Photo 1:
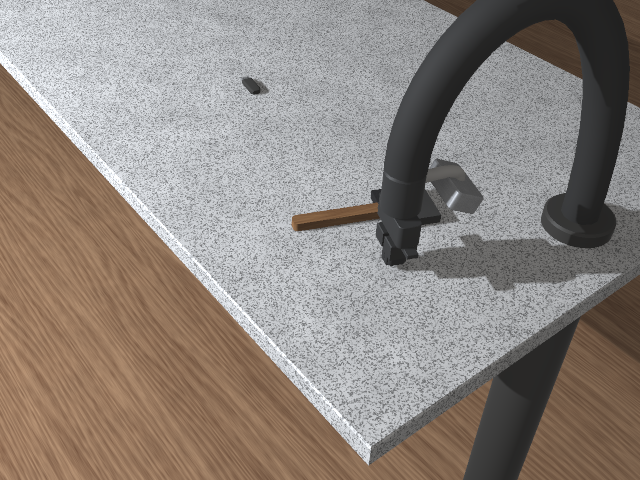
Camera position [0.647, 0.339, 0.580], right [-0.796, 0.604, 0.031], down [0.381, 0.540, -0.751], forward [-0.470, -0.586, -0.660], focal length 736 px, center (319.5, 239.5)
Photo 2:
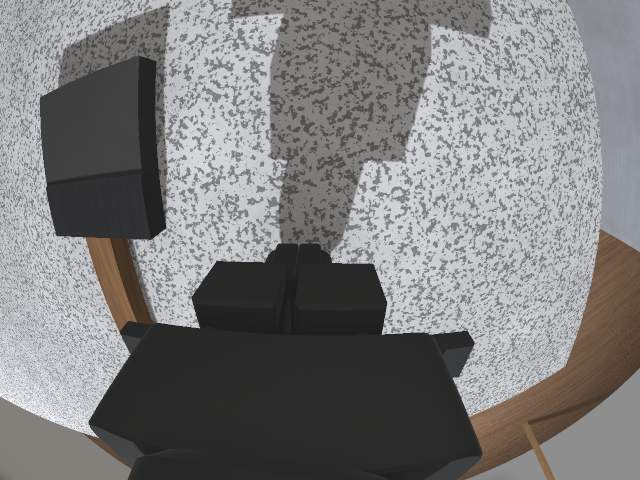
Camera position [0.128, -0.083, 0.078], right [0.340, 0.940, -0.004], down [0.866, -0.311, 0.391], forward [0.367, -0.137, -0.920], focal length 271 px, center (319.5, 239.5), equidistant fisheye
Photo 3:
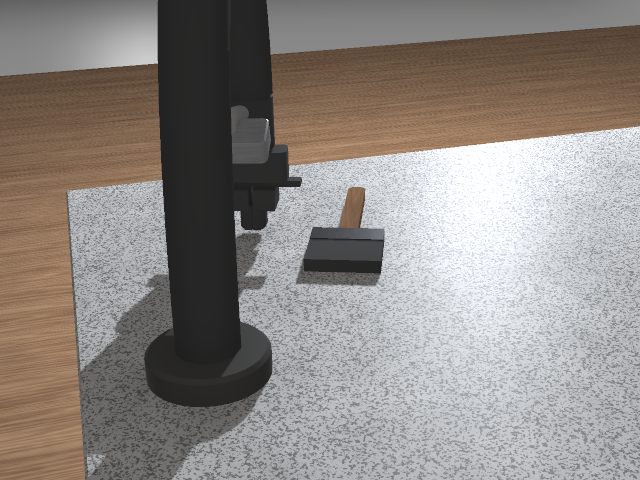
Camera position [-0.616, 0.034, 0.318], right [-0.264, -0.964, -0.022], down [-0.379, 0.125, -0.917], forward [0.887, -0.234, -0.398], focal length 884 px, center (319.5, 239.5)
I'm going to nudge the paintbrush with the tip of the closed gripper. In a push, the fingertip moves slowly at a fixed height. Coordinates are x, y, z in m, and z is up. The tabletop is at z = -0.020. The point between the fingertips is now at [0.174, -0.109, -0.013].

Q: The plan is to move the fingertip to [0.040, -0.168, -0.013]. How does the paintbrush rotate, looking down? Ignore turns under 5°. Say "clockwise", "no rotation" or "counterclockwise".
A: counterclockwise

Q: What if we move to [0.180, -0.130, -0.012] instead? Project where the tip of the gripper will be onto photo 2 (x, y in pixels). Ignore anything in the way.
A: [257, 300]
